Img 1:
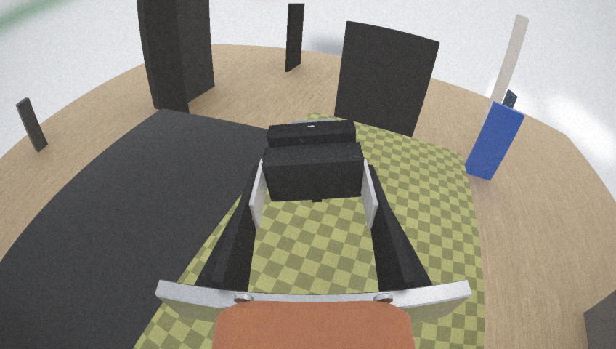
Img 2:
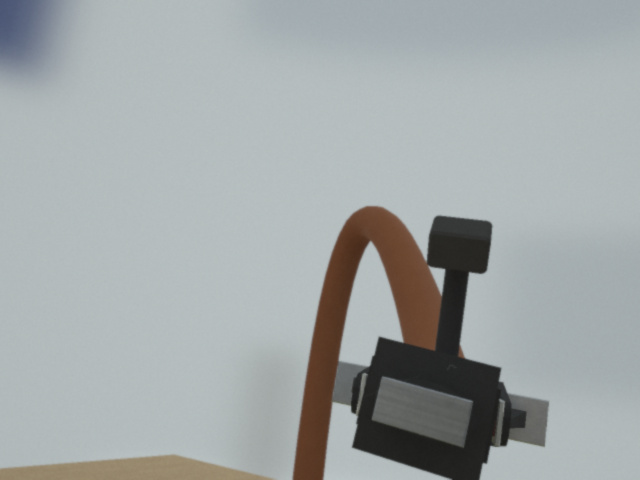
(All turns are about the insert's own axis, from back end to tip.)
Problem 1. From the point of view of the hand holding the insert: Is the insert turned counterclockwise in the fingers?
Yes

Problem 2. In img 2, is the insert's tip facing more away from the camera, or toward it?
Toward

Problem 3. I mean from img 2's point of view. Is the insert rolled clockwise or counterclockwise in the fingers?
Clockwise

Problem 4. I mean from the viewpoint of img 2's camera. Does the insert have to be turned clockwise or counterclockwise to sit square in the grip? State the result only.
Counterclockwise
